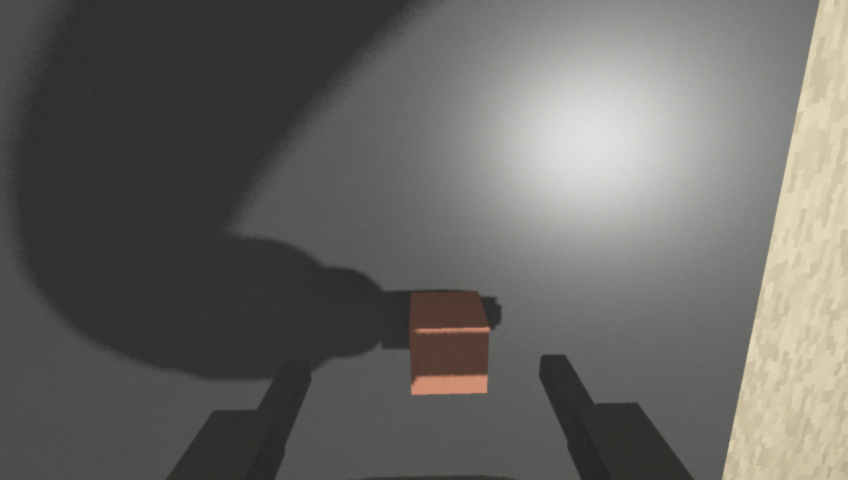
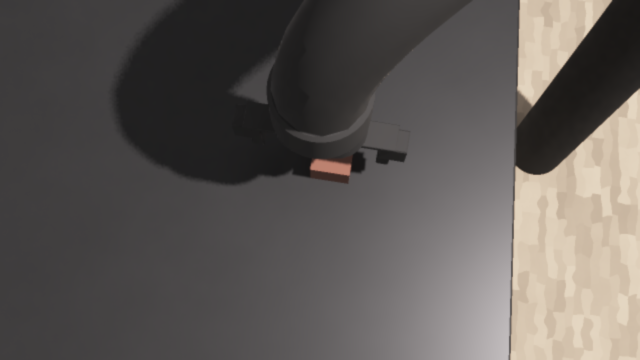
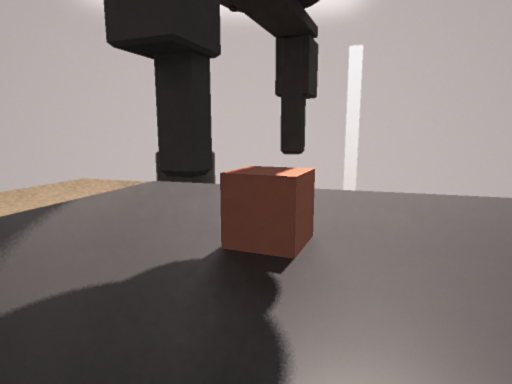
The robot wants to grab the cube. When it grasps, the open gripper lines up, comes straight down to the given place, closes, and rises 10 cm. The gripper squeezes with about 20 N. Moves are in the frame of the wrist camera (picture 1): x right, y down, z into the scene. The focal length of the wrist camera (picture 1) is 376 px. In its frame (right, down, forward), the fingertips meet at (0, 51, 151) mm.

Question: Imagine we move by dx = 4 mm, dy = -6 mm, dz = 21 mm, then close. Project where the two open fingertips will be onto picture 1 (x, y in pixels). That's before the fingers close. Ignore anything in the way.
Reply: (333, 339) and (532, 335)

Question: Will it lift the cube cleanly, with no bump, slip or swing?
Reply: Yes
